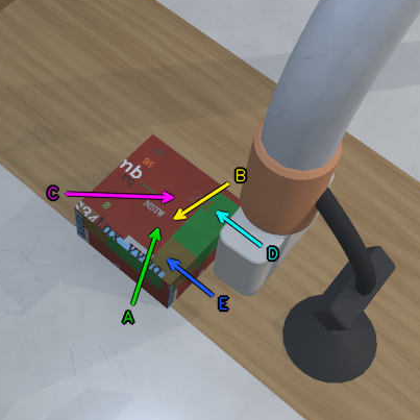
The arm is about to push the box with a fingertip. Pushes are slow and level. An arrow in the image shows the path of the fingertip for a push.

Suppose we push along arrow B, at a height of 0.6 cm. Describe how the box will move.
It slides along with almost no turn.
